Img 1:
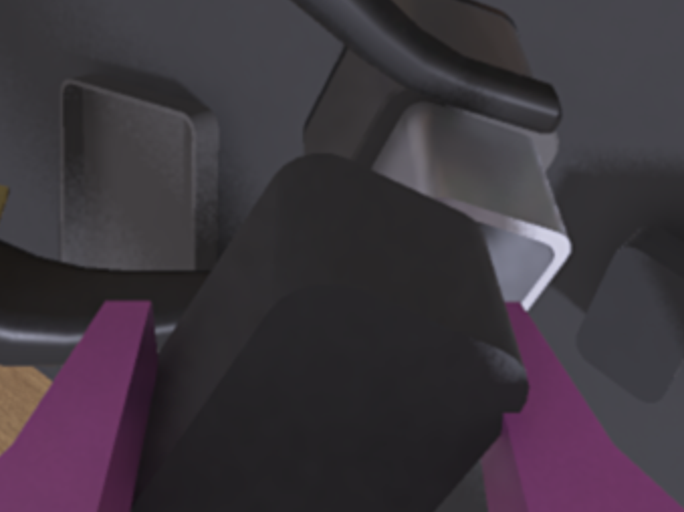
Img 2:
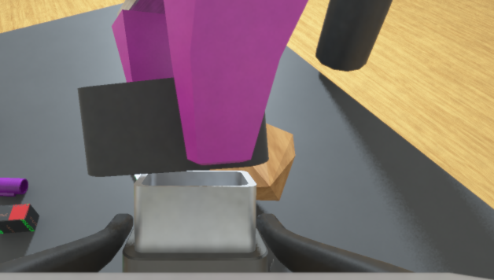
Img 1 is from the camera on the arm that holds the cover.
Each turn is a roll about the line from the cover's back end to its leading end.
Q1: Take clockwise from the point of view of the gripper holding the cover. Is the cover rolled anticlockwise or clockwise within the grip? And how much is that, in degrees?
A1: clockwise, 29.4°

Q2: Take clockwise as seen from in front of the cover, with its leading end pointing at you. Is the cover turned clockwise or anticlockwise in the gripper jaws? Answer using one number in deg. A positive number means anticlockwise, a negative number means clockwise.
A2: 29.4
